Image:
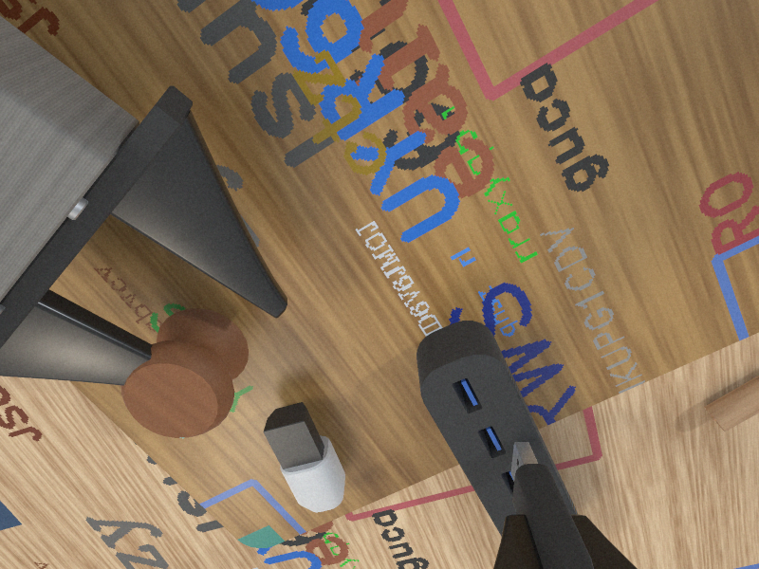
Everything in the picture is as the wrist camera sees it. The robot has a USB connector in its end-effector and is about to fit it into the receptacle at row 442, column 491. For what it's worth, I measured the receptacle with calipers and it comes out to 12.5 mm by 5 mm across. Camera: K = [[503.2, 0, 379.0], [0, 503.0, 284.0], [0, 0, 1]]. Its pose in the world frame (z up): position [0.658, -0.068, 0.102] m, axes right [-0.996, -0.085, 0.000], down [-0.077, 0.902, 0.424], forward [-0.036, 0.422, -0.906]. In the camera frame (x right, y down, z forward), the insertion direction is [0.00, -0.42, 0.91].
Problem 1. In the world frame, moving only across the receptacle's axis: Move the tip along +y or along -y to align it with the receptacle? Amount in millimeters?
2.1 mm -y
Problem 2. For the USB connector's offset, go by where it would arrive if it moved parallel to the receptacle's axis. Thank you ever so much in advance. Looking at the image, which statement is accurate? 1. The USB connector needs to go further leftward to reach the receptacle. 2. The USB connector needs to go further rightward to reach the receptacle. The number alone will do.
1
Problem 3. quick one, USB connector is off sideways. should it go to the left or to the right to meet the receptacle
to the left
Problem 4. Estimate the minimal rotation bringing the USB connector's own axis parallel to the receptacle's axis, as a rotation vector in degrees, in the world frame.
[-5, 0, 0]
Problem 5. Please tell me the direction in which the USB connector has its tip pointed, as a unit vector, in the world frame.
[-0.01, 0.09, -1.00]
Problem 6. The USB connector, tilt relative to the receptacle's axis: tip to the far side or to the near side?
far side
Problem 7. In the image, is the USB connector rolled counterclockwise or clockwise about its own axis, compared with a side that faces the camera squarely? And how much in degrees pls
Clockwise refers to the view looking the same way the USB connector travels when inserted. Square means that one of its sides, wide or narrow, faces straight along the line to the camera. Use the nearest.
23° clockwise
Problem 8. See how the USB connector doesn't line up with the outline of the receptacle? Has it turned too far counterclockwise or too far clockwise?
clockwise
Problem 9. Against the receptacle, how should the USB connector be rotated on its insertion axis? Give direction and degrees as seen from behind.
Anticlockwise 27°
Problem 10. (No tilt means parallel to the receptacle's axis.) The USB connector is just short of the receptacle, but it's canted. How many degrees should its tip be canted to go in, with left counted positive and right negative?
-2°
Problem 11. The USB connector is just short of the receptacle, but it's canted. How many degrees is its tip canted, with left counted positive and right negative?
+2°
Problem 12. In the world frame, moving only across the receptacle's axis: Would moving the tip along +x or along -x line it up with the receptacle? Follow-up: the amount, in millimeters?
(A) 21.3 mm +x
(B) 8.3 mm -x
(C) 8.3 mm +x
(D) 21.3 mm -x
C
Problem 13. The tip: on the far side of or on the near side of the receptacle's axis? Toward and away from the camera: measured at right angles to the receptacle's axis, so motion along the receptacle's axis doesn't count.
far side
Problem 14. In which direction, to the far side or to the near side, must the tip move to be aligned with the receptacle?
near side
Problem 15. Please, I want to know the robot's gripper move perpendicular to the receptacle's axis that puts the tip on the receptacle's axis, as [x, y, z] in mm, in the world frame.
[8.3, -2.1, 0.0]
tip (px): (519, 457)
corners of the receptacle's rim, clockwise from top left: (476, 431), (492, 425), (506, 453), (491, 458)
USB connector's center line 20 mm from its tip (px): (538, 506)
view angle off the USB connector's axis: 41°
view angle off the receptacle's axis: 44°
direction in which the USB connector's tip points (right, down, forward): [0.00, -0.34, 0.94]
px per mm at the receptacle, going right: 3.2
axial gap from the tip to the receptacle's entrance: 3.5 mm
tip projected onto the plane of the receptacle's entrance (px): (516, 449)
